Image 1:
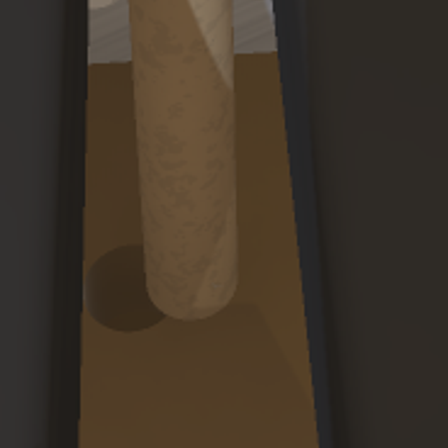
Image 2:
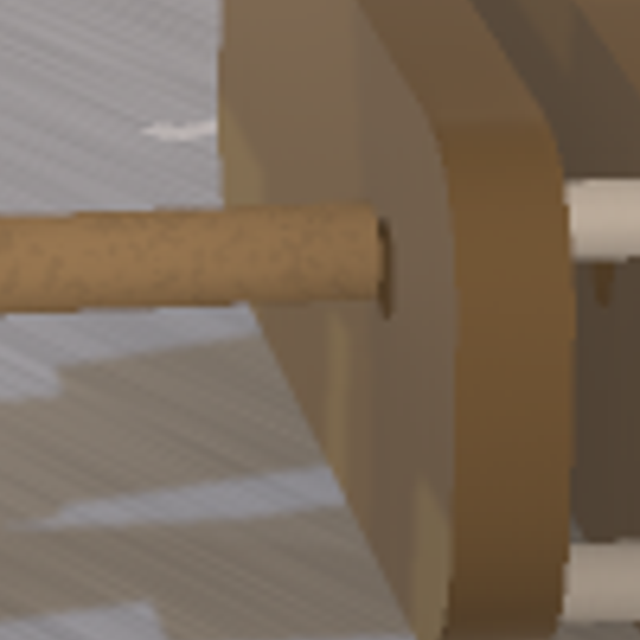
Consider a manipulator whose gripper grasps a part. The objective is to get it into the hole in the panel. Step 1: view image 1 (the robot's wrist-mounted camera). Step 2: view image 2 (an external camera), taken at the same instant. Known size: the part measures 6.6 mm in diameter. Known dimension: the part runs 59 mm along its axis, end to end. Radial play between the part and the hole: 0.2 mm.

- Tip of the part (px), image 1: (192, 278)
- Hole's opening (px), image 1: (132, 287)
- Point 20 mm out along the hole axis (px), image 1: (118, 93)
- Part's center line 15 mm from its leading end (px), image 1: (186, 137)
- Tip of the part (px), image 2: (370, 250)
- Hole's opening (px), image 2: (385, 268)
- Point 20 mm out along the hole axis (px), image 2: (91, 281)
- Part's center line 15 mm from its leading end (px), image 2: (152, 259)
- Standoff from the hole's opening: 0.1 mm
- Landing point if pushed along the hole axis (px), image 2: (373, 250)
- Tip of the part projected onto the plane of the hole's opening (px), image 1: (192, 279)

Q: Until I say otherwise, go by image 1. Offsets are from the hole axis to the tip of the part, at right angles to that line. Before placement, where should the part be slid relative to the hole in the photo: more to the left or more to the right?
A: It should be slid more to the left.

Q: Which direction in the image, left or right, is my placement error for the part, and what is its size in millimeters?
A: Right, 4.3 mm

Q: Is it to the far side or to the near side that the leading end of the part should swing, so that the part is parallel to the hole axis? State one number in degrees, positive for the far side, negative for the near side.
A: 0
